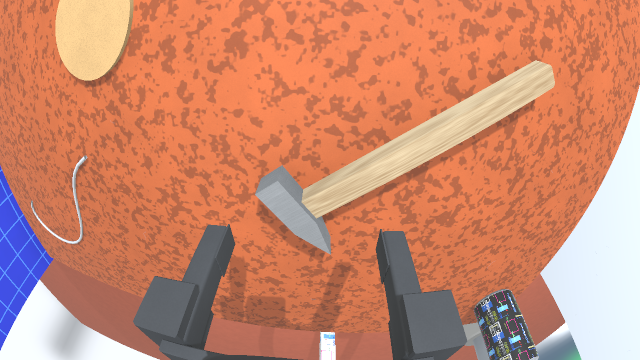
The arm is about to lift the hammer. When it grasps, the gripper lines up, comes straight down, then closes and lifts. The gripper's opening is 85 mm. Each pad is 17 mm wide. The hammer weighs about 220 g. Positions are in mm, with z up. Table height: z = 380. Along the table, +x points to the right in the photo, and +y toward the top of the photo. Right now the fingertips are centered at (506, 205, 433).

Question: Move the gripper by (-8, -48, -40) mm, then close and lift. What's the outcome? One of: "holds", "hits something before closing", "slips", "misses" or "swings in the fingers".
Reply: holds

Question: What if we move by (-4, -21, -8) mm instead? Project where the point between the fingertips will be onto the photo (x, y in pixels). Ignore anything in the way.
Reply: (300, 251)

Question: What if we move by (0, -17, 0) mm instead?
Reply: (305, 257)

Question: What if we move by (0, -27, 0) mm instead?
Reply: (306, 266)
